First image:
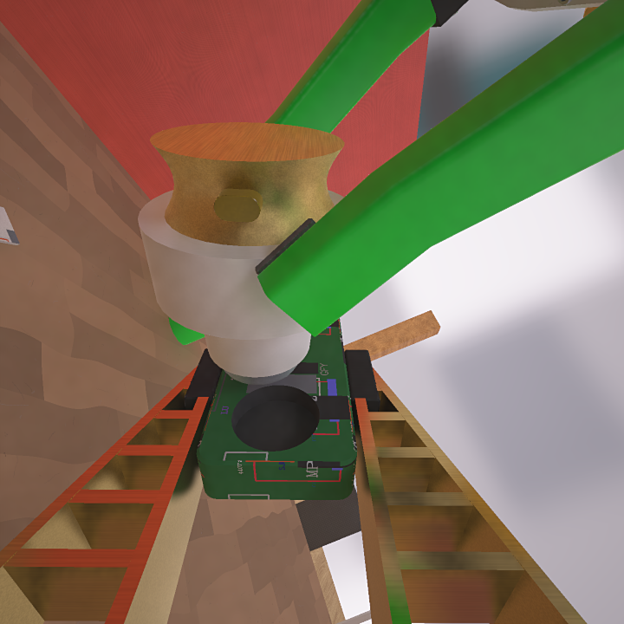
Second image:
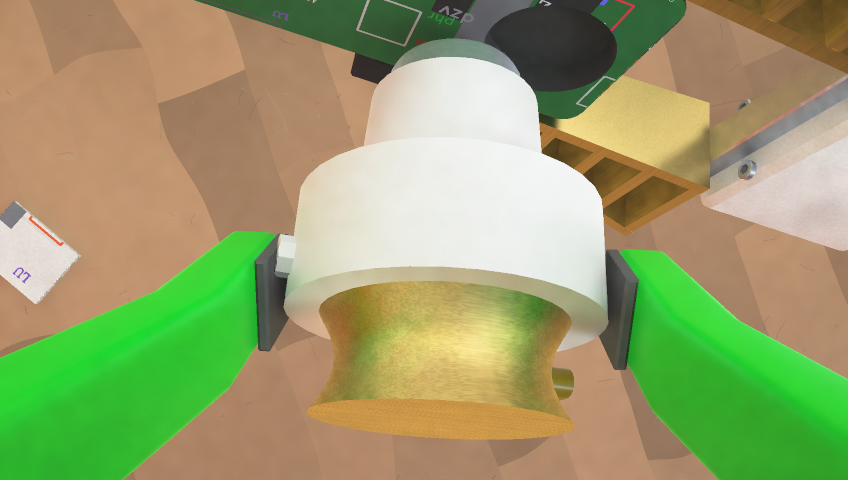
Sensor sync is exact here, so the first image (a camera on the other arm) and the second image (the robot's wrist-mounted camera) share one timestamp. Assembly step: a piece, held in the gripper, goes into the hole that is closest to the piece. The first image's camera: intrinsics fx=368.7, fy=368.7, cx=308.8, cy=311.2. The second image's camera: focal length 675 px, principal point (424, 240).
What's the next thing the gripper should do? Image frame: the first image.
Tilt the piece's rear end 5° away from the camera, pivoting on its tip. Move the piece 4 mm right and 18 mm toward the camera. Then guide it straight in.
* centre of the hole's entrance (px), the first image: (275, 414)
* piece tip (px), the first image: (260, 357)
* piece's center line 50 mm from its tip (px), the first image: (253, 211)
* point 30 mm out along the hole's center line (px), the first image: (271, 333)
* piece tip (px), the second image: (455, 79)
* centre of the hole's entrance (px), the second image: (548, 52)
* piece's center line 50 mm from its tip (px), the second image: (444, 319)
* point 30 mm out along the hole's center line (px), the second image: (536, 181)
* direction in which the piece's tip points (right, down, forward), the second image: [0.06, -0.92, 0.39]
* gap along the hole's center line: 9 mm
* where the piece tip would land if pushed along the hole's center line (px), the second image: (461, 43)
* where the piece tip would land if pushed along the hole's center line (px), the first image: (261, 378)
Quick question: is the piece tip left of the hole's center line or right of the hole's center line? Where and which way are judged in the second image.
left
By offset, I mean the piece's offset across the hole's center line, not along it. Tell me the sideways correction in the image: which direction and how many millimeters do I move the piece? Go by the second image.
Right, 18 mm
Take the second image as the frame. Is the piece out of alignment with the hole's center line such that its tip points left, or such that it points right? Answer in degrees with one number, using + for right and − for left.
-5
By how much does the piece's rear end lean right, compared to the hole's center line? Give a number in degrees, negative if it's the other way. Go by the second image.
5
